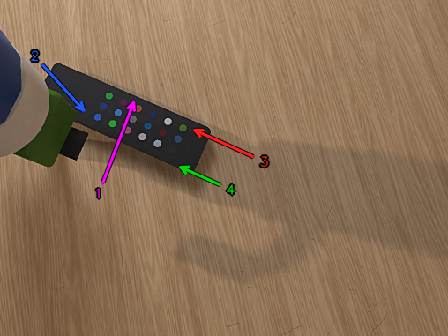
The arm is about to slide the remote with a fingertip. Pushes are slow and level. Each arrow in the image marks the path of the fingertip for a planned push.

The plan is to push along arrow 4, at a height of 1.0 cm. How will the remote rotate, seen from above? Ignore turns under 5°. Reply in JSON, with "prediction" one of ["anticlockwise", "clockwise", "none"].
{"prediction": "none"}
